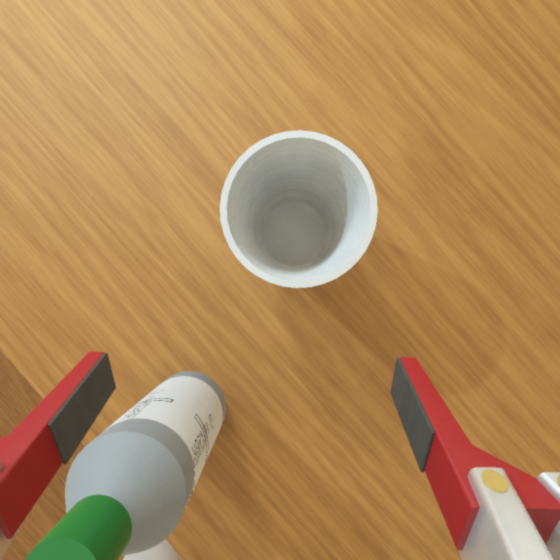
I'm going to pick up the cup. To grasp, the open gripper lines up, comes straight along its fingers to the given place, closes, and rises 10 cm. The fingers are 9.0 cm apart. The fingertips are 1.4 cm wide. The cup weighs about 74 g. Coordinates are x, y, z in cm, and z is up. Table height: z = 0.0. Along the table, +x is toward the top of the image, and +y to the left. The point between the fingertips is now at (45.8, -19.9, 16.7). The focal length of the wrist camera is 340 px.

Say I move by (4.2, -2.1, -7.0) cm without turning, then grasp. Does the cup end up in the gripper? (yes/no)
no

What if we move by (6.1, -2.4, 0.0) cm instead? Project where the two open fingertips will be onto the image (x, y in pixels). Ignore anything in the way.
(188, 181) and (470, 184)

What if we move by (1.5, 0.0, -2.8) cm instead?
(147, 314) and (370, 317)
